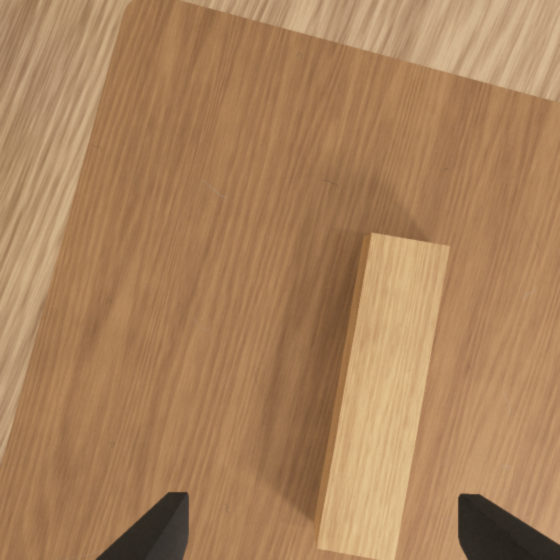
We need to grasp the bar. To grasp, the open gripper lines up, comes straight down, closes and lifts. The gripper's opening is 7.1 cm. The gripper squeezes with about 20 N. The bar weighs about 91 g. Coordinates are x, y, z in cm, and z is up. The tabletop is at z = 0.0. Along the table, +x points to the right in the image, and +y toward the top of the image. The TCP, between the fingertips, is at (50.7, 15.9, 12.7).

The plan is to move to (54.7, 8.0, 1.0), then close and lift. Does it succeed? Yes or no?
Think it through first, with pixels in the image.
Open fingertips: (311, 532) and (439, 533)
Their height above the table: 1.0 cm
Way in: clear.
The fingers overlap it by 1.2 cm from their tips.
Width at the pads: 4.1 cm
Once gripped, the pads press on it head-on.
Weight: about 91 g
Center of mass: (378, 392), 8.0 cm horizontally from the middle of where it's gripped
The pads can hold that.
Answer: Yes

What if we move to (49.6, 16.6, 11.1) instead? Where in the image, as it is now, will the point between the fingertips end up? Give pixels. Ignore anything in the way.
(281, 459)

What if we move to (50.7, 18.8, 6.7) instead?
(309, 359)

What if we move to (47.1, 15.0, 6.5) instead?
(222, 449)

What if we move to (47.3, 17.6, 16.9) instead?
(135, 559)

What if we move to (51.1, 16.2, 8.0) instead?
(320, 434)

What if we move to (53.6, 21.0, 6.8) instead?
(380, 307)

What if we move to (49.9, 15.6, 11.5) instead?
(290, 499)
